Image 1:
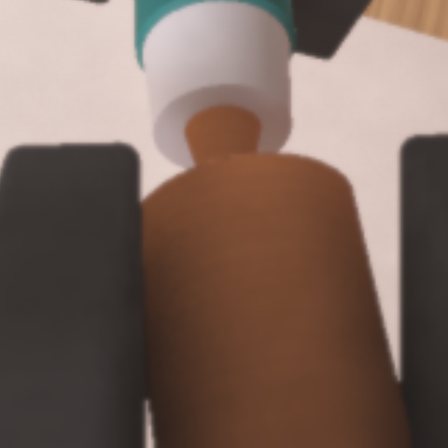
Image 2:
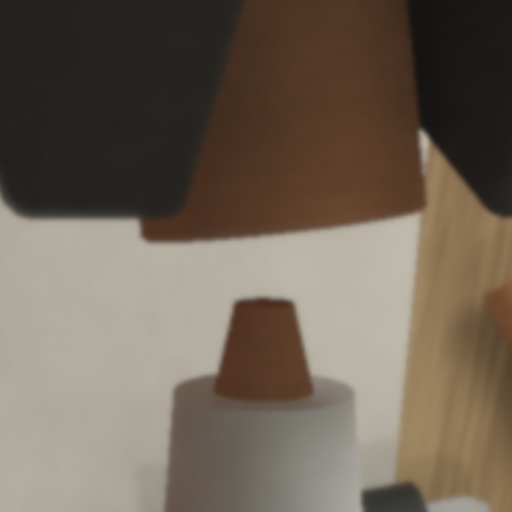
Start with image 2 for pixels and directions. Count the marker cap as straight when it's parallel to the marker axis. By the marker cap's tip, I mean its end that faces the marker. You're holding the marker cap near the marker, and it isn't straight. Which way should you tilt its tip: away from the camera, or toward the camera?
away

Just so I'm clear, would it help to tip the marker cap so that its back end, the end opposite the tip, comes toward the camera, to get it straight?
Yes

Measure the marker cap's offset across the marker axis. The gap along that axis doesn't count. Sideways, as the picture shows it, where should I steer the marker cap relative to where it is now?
Further left

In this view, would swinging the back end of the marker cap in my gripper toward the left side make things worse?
Yes

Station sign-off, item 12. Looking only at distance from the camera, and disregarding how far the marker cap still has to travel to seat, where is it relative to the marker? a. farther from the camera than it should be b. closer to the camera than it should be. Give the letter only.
b
